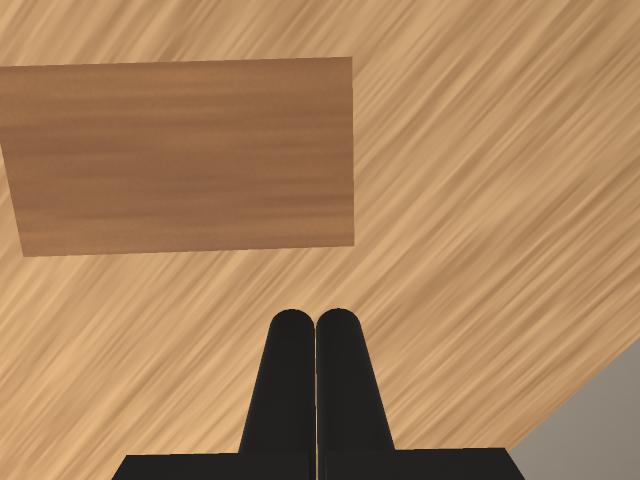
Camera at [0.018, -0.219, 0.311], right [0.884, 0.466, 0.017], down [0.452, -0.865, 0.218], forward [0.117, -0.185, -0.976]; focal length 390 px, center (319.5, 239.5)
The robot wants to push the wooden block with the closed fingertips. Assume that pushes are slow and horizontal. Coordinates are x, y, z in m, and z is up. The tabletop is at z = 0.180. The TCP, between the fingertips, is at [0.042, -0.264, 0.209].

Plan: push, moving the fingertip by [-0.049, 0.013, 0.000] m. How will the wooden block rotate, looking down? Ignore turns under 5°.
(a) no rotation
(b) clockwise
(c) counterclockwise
b
